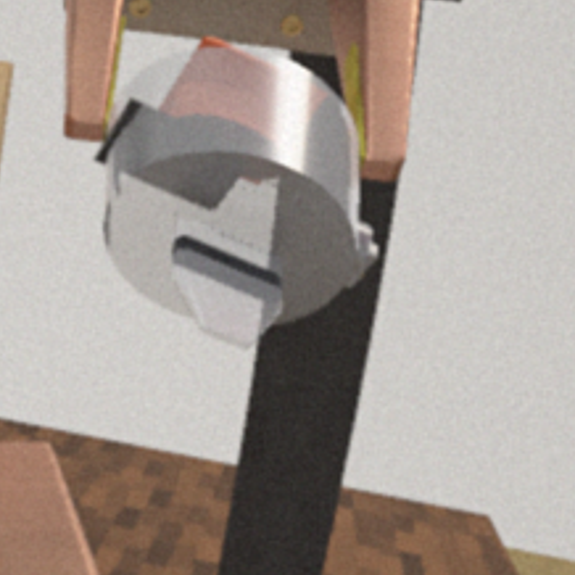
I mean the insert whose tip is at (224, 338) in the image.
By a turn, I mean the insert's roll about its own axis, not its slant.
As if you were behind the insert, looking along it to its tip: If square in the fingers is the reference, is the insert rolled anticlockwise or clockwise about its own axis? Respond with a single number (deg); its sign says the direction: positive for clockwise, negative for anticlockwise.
-19
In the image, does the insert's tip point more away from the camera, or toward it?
toward
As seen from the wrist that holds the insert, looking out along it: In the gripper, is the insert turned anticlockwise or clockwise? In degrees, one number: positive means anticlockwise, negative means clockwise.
19
